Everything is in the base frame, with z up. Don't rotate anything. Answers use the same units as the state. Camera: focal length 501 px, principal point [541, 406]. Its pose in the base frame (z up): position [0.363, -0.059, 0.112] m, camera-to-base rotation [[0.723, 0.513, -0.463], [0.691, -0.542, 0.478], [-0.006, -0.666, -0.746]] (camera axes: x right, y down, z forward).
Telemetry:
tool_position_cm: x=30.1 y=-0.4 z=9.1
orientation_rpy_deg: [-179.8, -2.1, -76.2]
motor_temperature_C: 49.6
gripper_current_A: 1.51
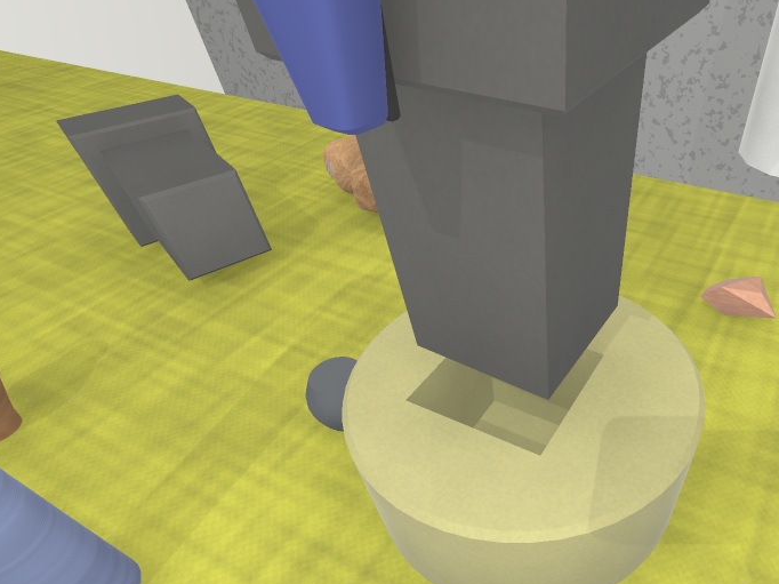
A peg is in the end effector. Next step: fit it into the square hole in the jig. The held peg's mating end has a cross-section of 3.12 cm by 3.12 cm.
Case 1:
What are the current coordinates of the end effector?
x=30.1 y=-0.4 z=9.1
